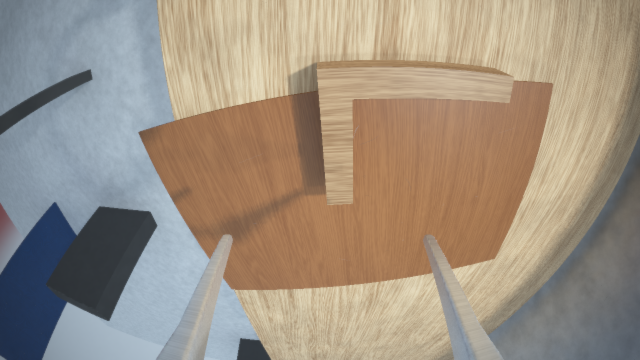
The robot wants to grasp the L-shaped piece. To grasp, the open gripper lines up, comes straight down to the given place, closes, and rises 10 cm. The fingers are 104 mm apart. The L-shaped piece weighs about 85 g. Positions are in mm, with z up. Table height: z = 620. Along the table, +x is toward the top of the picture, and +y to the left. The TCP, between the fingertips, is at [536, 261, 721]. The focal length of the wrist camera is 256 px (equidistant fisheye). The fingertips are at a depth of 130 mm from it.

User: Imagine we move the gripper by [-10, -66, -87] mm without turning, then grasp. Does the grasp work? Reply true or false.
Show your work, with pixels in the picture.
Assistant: Open fingertips: [344, 166] and [458, 168]
Their height above the table: 14 mm
Way in: a finger hits the L-shaped piece at [341, 173].
Answer: false

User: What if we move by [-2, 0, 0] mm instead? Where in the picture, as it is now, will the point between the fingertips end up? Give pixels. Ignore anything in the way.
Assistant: [328, 242]

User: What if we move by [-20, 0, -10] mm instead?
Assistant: [327, 249]
